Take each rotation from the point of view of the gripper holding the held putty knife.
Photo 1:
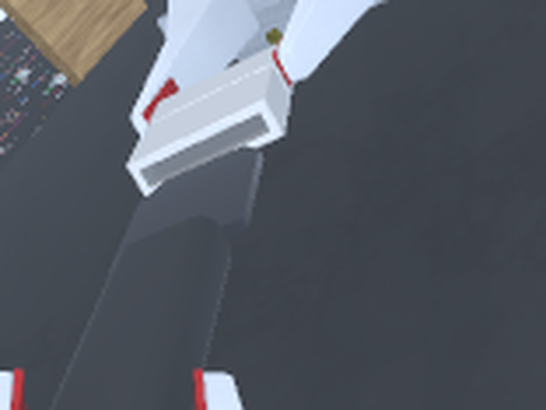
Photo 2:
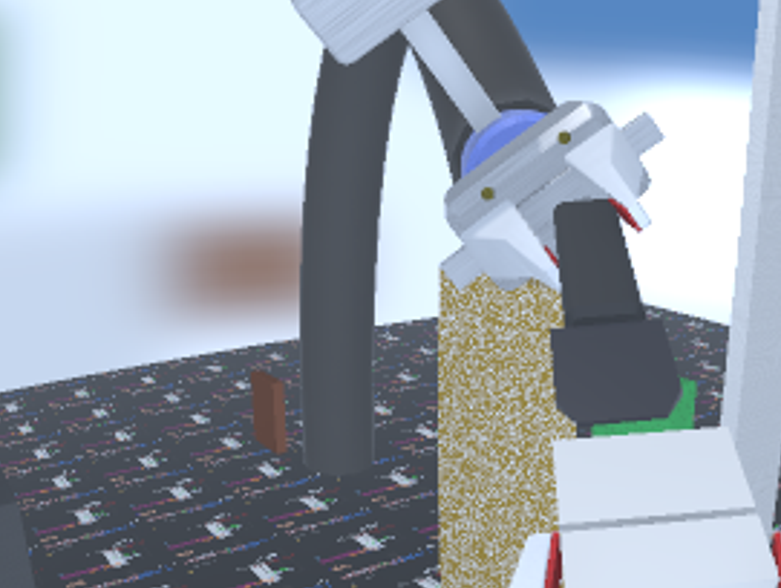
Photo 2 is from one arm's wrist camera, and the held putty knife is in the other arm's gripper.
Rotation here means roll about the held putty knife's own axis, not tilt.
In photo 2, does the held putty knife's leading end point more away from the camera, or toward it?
toward

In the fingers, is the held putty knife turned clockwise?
no

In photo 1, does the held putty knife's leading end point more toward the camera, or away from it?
away
